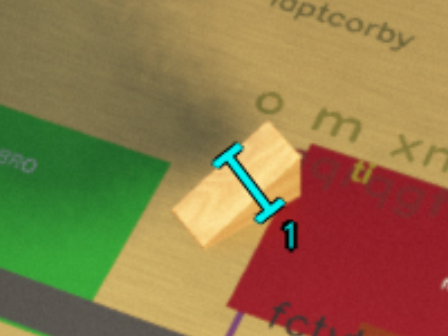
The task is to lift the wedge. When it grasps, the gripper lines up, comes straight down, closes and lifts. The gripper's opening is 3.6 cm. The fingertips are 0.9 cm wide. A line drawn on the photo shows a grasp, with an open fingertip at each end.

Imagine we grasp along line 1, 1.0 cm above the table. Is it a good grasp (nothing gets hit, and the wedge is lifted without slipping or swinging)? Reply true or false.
true
